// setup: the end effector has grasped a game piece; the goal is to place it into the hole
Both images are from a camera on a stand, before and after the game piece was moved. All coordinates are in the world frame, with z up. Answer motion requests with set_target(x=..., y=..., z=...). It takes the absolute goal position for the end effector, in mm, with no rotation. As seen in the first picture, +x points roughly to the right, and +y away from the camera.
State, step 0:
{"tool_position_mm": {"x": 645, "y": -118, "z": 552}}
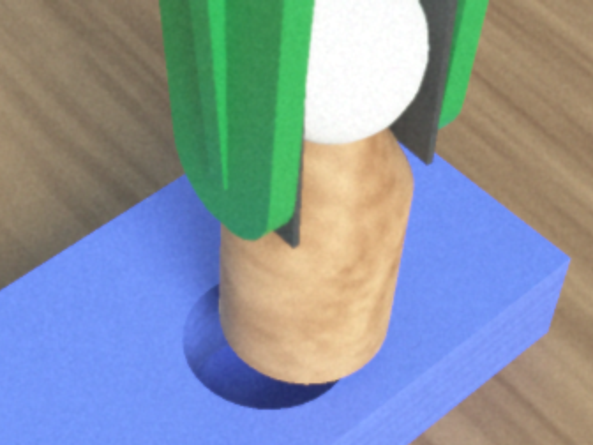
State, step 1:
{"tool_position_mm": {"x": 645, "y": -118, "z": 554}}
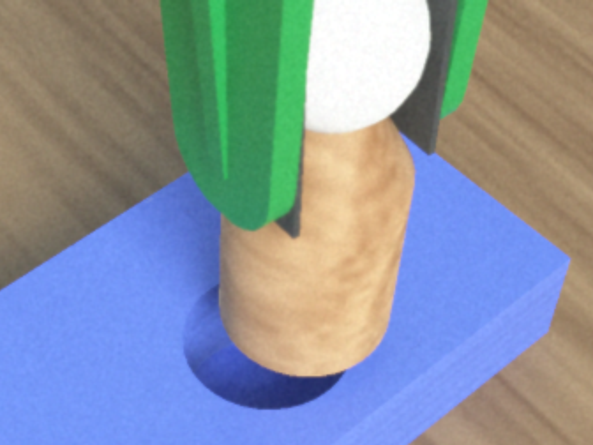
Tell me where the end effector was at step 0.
{"x": 645, "y": -118, "z": 552}
